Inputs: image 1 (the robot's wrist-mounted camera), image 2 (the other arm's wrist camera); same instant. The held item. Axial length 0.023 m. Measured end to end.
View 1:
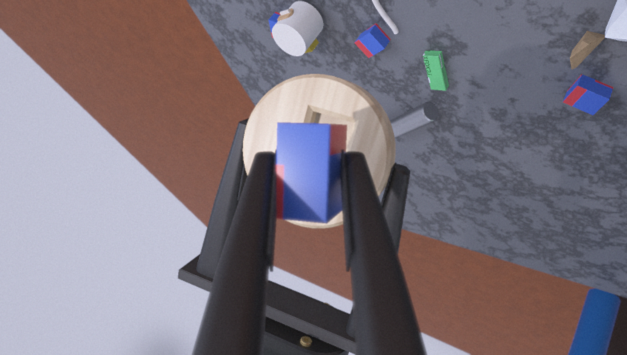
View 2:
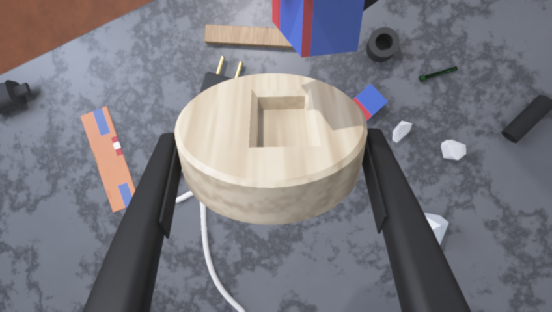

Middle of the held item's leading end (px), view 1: x=322, y=166
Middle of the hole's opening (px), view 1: x=321, y=153
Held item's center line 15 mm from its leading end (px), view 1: x=309, y=170
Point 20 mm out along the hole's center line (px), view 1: x=305, y=158
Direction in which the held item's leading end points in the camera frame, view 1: [0.27, -0.11, 0.96]
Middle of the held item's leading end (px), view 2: x=311, y=36
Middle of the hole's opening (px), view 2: x=282, y=114
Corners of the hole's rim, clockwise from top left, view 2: x=257, y=91, x=305, y=90, x=313, y=141, x=255, y=142
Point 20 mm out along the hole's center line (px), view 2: x=282, y=55
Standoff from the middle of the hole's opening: 25.4 mm
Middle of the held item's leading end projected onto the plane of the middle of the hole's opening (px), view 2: x=307, y=113
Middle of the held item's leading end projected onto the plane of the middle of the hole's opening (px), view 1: x=341, y=158

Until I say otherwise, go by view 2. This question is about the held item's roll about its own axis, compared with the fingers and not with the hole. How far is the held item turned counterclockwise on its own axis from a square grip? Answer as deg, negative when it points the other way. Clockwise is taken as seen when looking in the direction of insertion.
-2

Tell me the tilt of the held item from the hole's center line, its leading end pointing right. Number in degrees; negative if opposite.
-1

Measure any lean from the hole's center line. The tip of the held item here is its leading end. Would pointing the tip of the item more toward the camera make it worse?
Yes

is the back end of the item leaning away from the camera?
yes

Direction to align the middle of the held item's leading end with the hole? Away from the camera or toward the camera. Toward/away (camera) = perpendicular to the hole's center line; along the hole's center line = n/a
Toward

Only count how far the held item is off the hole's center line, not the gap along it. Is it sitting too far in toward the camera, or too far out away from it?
Too far out away from it

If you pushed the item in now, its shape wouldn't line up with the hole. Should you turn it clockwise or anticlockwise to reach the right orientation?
Turn it clockwise.

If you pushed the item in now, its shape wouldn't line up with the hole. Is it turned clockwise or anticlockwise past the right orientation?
It's turned anticlockwise past it.
